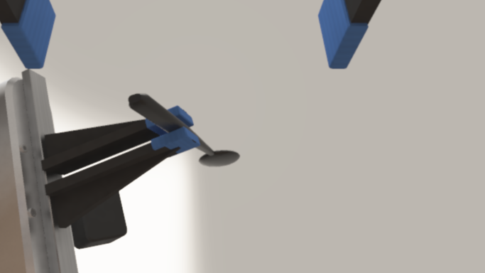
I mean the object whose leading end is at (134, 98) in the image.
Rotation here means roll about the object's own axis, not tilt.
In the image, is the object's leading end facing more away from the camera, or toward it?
Toward
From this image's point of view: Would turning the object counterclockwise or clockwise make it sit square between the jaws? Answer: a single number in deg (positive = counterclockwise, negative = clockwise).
7
